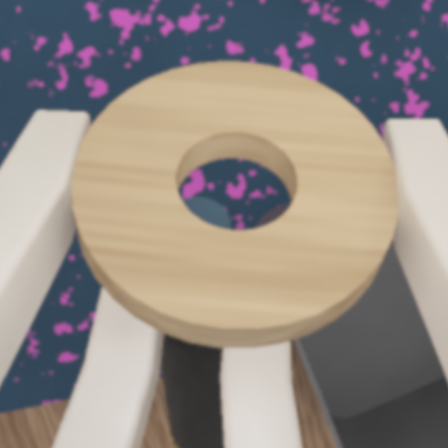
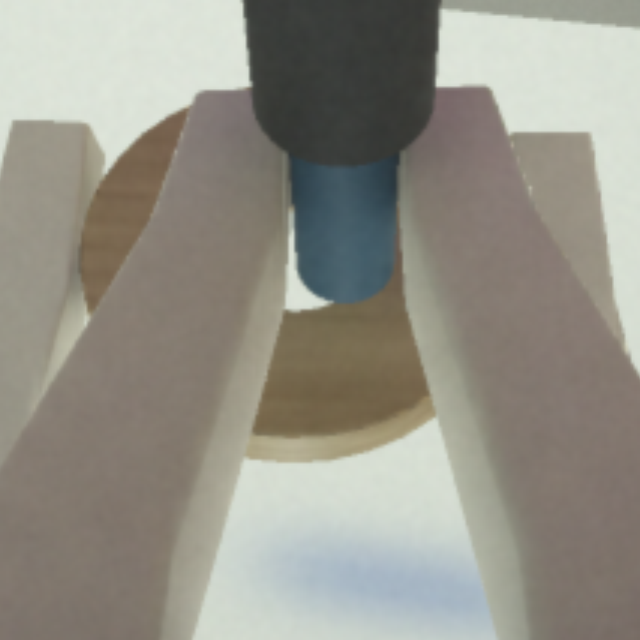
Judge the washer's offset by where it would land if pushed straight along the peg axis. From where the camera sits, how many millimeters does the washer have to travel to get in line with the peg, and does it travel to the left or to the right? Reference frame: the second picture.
5.6 mm, to the right
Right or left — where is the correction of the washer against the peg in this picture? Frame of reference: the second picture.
Right
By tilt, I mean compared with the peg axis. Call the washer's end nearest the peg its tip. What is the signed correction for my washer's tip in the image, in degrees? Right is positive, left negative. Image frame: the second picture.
-3°
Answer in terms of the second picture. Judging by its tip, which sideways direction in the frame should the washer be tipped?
Left
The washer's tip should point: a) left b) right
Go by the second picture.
a
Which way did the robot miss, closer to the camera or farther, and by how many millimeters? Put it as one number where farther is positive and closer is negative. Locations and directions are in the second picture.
+3.9 mm
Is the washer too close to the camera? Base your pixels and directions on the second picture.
No.
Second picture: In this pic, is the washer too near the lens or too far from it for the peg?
Too far
